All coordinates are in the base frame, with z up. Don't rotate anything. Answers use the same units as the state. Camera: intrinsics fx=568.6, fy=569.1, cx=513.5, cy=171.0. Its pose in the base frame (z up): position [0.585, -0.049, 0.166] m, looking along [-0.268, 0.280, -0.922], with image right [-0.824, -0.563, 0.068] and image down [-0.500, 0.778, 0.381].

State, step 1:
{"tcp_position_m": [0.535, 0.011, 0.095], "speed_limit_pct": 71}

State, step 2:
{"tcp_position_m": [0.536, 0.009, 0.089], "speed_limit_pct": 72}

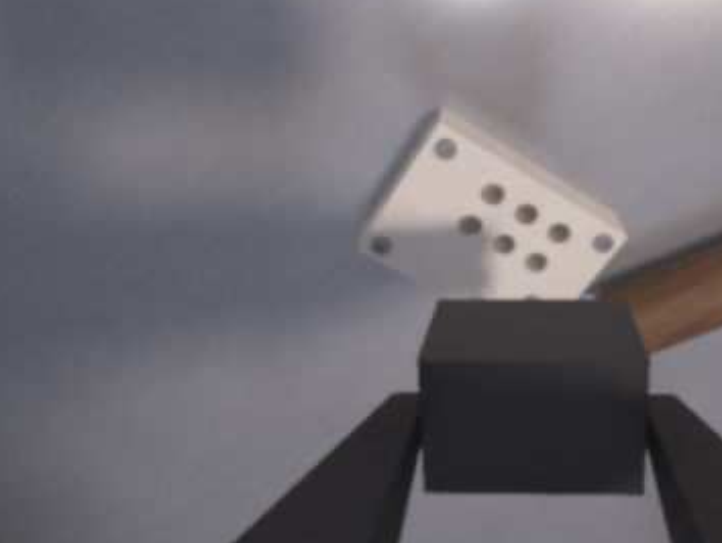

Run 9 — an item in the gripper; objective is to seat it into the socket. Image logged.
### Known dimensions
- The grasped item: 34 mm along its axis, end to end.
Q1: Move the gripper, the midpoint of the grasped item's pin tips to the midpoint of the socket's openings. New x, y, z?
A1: [0.536, 0.010, 0.042]
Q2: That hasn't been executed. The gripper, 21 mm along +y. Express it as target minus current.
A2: [0.000, 0.021, 0.000]
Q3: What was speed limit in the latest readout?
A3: 72%
